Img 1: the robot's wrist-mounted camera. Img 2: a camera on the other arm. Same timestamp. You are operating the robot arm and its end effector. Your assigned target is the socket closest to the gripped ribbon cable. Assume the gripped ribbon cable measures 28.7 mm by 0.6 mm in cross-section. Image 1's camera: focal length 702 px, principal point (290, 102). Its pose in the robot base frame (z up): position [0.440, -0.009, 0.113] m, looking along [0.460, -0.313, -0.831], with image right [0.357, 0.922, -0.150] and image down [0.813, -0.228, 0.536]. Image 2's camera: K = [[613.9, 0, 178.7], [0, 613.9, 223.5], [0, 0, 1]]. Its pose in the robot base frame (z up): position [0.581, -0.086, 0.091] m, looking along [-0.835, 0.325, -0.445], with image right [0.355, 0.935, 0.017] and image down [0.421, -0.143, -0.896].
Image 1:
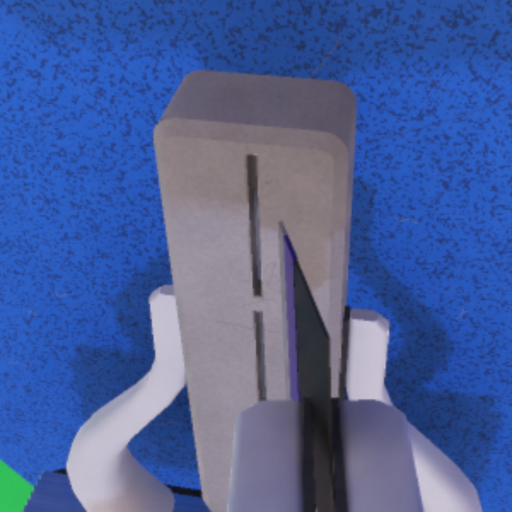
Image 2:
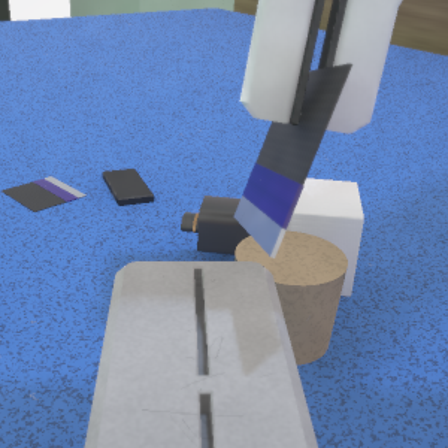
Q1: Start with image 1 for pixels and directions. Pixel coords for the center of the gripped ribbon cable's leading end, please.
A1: (284, 316)

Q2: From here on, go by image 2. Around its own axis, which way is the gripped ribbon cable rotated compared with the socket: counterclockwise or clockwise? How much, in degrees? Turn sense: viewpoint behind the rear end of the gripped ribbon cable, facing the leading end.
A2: counterclockwise, 2°

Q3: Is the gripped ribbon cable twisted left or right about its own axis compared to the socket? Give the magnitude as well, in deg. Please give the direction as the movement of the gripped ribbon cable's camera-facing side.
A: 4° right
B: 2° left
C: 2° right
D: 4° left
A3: C

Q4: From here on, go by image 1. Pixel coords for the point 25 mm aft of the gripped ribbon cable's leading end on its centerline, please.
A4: (329, 451)

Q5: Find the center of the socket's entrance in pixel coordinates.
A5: (254, 231)

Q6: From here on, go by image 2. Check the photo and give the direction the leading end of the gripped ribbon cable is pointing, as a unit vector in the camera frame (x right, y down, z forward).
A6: [-0.35, 0.92, 0.15]

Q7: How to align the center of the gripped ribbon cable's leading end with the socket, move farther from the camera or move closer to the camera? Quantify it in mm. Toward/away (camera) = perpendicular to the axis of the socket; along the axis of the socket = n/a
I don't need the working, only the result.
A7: farther, 0.1 mm

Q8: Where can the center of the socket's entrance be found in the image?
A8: (200, 313)

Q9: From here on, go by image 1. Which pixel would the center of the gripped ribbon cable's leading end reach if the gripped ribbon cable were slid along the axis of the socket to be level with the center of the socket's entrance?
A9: (301, 240)

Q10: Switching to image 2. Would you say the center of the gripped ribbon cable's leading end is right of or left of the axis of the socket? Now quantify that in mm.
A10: right, 7.4 mm

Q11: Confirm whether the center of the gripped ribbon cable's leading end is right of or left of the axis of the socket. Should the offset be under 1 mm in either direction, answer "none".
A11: right

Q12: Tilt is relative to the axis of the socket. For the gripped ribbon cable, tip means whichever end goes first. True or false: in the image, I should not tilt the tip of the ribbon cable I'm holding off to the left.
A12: True

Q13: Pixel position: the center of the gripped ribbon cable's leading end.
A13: (251, 234)

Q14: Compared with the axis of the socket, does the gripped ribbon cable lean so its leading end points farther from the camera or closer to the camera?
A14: closer

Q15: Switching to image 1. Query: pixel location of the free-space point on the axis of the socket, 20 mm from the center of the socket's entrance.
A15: (222, 335)

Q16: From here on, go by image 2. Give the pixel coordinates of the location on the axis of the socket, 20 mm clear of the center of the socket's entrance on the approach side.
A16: (202, 201)

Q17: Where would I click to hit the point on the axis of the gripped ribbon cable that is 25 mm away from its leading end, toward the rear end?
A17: (314, 75)

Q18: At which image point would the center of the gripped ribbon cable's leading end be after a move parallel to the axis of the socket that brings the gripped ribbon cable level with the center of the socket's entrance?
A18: (246, 316)

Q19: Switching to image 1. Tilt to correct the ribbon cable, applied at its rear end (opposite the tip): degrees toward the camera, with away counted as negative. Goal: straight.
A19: -21°

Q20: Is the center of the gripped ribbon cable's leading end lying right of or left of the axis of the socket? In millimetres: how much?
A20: right, 7.4 mm

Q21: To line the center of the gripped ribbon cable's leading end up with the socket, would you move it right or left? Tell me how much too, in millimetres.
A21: left, 7.4 mm
